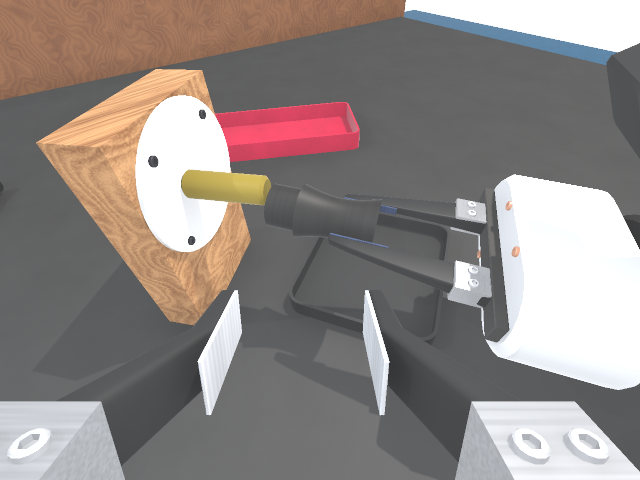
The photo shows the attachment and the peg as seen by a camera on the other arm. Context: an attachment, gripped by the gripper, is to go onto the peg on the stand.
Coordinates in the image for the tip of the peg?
(267, 190)
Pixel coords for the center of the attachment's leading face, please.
(272, 204)
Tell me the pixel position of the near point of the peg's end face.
(263, 190)
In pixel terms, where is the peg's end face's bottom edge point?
(266, 202)
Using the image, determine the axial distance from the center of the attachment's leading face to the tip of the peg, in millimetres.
1.5
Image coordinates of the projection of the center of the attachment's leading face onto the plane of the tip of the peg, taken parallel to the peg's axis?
(269, 204)
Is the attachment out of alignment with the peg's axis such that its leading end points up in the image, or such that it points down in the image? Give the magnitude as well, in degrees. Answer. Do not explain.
6° up
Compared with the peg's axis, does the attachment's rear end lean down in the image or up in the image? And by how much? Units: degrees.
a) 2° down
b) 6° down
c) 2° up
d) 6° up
b
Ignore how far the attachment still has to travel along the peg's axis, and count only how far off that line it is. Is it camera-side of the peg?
No.
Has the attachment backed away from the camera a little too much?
Yes
